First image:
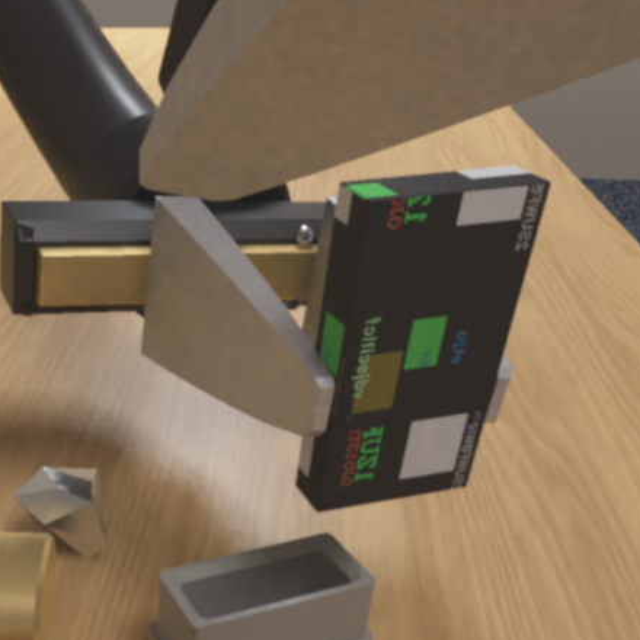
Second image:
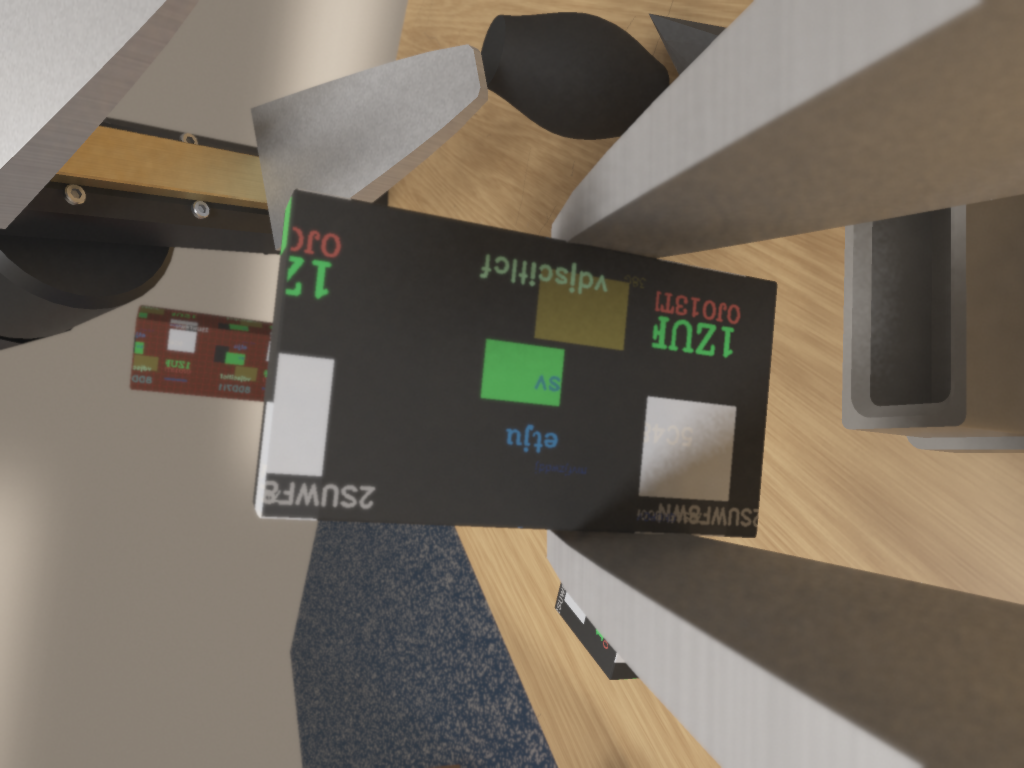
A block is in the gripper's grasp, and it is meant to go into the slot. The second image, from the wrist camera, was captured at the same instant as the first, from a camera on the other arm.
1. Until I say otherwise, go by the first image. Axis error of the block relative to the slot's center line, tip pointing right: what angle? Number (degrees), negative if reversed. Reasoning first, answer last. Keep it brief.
Tip at (380, 486)
50 mm back along its center line: (426, 269)
If it were straight, that would be at (420, 265)
The difference has a component of 6.0 px right
At about 5.55 px/mm, that's 6.0 / 5.55 = 1.1 mm
Its back end leans asin(1.1 / 50) = 1° that way, so its tip points left
So: -1

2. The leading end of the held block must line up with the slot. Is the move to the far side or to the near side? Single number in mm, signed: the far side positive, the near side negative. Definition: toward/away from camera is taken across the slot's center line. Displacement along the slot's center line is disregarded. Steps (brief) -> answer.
The first image: tip at (380, 486), slot at (266, 576)
The second image: tip at (743, 408), slot at (900, 277)
Let g be the gap along the axis, d the offset away from the first image's camera, and s the offset to the right in the first image
s ≈ 22.0 mm
In the first image it looks 22.8 mm out along the axis: 0.79 g + 0.61 d - 0.04 s = 22.8
In the second image it looks 14.2 mm out along the axis: 0.66 g - 0.73 d + 0.17 s = 14.2
Solving: g = 24.2 mm, d = 7.5 mm
So: -7.5

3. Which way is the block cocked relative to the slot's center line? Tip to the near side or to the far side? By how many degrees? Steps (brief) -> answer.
If it were straight, the block would be seen about 59° from end-on
It's seen about 57° from end-on
Its back end leans 59 - 57 = 2° to the near side, so its tip points to the far side
So: Far side, 2°

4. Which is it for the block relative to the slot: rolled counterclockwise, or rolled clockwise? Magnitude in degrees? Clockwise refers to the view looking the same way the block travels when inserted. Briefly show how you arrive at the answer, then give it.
Across its tip, its midline runs from (305, 499) to (453, 474)
Matched to the slot, that would run from (308, 502) to (449, 470)
So it's rolled about 4° clockwise
So: Clockwise, 4°
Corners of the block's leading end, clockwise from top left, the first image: (293, 485), (439, 460), (467, 487), (316, 514)
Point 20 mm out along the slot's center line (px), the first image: (274, 506)
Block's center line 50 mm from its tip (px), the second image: (411, 369)
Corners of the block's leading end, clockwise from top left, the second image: (729, 290), (779, 281), (758, 539), (709, 525)
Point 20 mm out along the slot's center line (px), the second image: (802, 255)
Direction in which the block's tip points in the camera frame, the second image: [0.92, 0.11, 0.37]
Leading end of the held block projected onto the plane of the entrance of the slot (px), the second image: (862, 422)
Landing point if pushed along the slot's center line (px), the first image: (364, 572)

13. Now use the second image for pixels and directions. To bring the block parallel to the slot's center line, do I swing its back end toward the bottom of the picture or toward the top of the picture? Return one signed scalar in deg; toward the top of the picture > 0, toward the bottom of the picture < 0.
0
